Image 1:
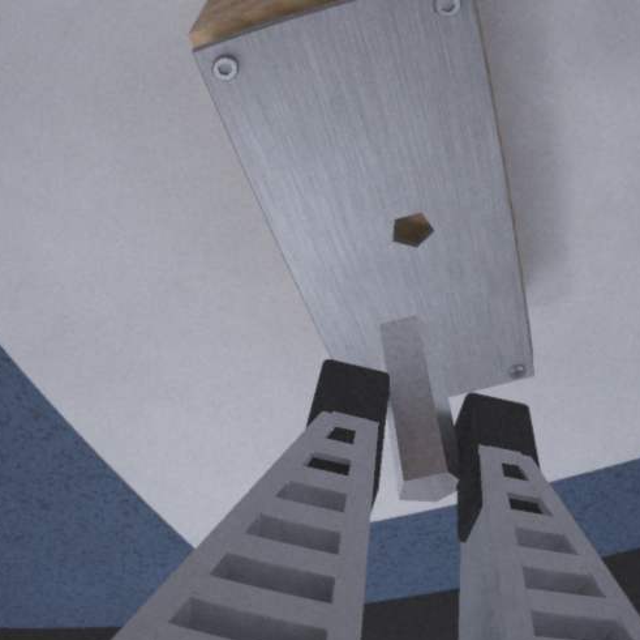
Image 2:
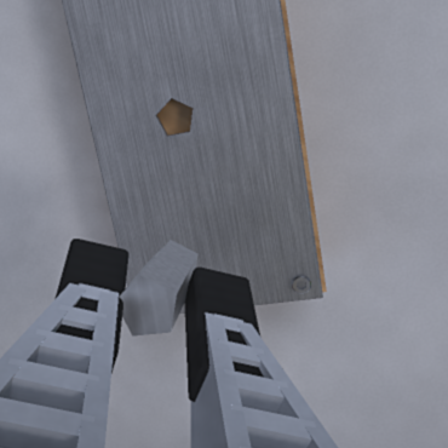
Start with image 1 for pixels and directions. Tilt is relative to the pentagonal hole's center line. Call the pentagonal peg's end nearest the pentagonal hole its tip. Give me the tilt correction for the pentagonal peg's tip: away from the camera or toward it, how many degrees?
Away from the camera, 7°
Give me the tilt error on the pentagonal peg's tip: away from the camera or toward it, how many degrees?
Toward the camera, 7°
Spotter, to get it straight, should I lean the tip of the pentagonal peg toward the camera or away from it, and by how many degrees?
Away from the camera, 7°
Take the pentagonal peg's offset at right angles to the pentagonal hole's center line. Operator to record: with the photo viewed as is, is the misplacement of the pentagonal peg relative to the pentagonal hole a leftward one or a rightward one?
Leftward
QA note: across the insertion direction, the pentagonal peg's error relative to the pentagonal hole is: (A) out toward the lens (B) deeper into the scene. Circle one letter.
A
